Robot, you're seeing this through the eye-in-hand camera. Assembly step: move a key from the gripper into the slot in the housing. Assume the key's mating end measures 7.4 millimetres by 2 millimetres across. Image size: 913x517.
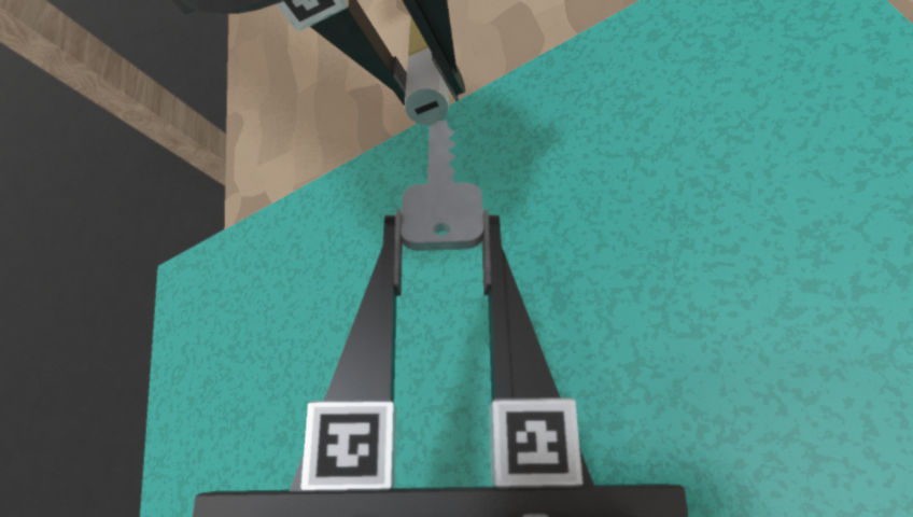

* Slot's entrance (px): (426, 107)
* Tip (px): (442, 123)
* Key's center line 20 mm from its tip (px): (442, 169)
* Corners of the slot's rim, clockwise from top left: (413, 109), (436, 100), (439, 106), (417, 114)
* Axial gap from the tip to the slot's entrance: 15.1 mm
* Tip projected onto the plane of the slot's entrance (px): (442, 92)
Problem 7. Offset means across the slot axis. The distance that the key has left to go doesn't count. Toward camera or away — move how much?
5.6 mm away from the camera.
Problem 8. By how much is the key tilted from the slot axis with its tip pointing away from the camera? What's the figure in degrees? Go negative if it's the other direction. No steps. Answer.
1
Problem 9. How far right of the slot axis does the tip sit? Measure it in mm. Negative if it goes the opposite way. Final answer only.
4.9
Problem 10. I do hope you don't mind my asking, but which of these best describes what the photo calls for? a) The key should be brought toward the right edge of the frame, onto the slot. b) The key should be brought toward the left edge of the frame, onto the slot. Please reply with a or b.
b
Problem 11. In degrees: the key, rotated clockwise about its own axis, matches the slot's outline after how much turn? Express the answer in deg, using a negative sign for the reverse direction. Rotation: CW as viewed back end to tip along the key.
-22
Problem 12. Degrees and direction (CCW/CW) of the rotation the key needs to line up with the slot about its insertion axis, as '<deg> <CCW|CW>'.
22 CCW
